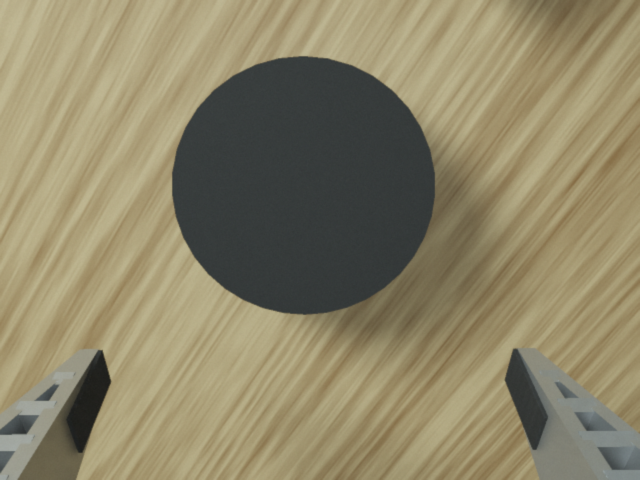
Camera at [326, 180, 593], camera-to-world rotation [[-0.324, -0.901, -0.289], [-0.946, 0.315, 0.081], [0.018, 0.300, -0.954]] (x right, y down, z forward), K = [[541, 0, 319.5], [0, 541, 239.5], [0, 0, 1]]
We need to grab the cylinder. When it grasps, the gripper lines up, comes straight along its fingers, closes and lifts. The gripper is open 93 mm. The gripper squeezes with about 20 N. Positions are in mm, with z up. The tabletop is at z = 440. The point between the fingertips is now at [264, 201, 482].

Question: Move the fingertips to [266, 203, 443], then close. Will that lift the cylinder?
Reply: No.

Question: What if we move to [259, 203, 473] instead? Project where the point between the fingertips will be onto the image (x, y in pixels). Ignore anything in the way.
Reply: [311, 364]

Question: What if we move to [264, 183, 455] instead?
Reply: [372, 295]
